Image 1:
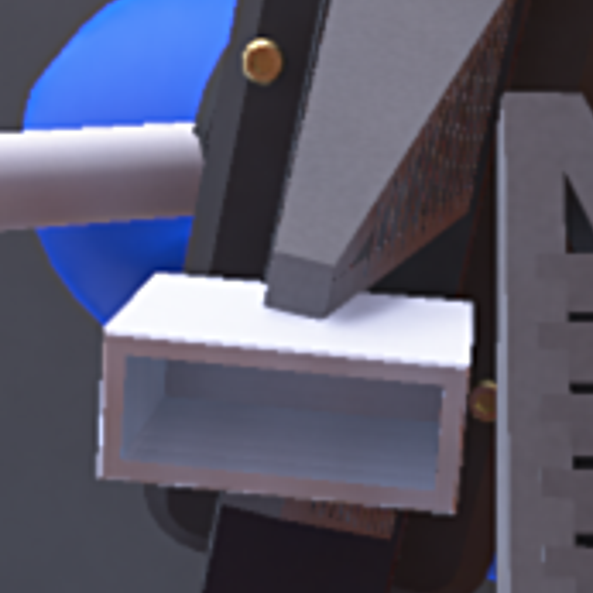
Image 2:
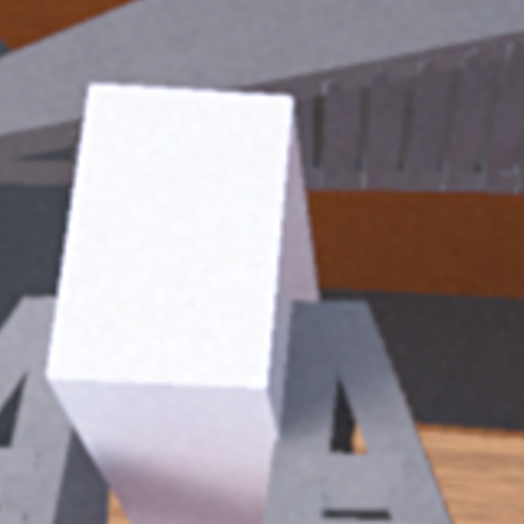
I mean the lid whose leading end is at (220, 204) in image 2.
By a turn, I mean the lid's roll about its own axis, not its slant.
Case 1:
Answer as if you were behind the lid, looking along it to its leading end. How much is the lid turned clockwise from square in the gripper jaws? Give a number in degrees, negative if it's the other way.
7.8
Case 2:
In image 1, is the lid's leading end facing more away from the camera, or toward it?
toward
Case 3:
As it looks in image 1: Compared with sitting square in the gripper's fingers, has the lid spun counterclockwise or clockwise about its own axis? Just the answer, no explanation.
counterclockwise
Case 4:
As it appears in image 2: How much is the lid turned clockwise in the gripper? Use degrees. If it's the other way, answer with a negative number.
7.8
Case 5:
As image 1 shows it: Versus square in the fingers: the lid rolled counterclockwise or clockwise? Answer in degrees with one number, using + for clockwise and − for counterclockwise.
-7.8
